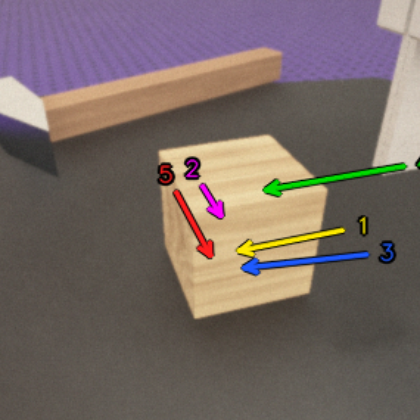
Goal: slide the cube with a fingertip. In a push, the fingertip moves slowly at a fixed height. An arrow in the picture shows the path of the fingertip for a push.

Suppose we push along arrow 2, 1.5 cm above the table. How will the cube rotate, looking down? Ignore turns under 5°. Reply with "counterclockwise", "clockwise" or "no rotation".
no rotation
